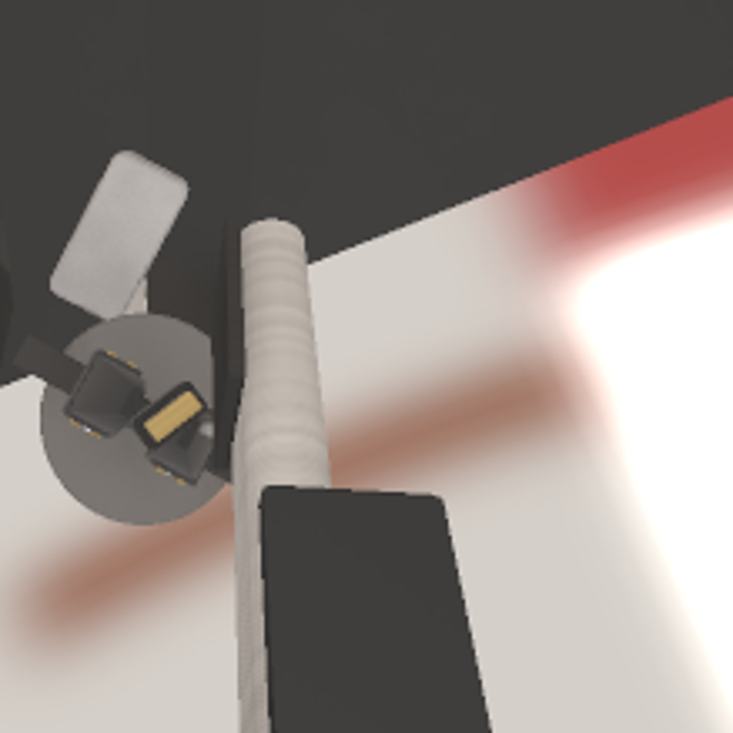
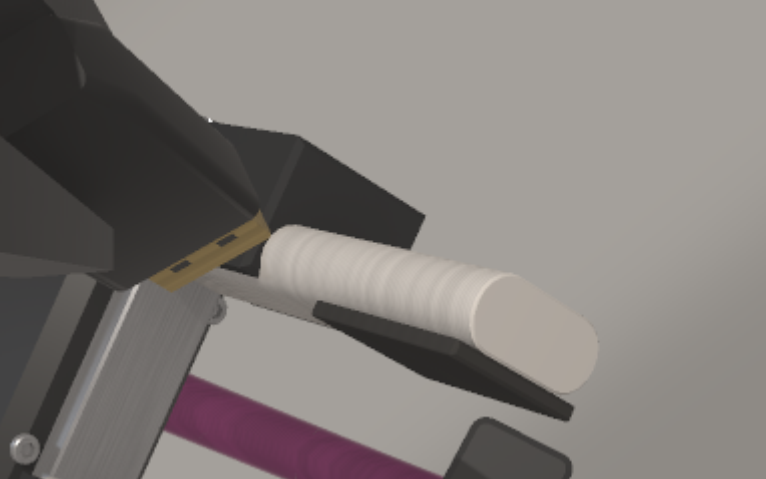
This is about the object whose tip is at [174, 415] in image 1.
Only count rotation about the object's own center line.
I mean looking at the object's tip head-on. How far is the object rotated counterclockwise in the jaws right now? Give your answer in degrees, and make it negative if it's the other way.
-25
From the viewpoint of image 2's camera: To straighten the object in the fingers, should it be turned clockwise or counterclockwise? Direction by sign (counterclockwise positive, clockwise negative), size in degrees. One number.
-25
